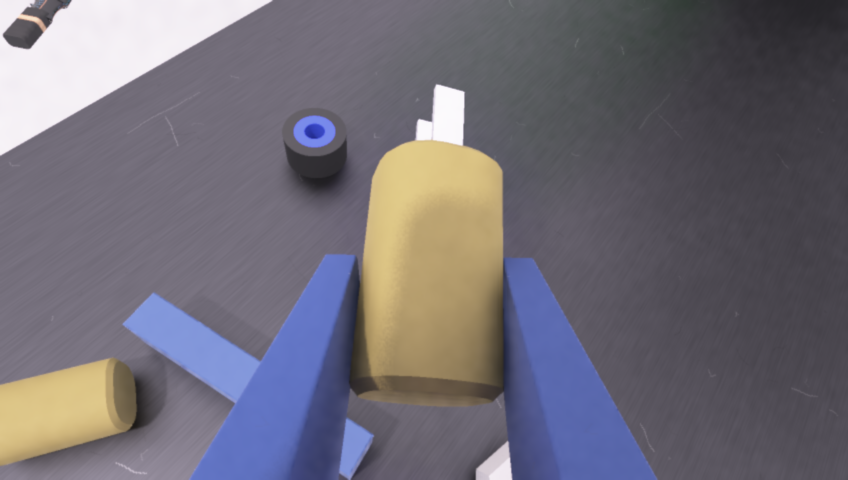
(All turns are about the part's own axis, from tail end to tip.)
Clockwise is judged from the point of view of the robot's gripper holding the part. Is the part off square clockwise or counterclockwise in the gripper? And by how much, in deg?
Clockwise, 18°

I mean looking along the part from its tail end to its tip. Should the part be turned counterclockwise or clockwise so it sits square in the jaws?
Counterclockwise

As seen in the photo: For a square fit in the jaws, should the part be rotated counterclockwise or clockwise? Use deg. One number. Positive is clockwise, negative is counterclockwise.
-18

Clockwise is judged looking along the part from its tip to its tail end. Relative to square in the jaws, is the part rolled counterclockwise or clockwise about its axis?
Counterclockwise
